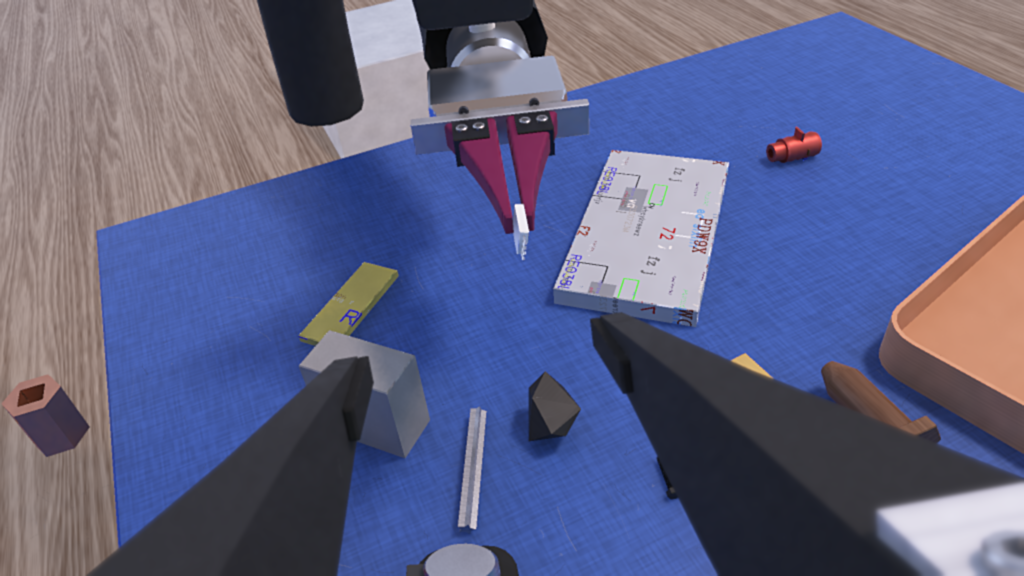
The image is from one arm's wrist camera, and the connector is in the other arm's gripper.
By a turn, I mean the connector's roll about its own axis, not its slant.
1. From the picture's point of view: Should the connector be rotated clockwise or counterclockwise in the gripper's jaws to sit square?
Counterclockwise
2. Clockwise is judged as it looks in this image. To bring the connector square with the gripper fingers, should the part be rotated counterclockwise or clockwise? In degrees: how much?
Counterclockwise, 10 deg
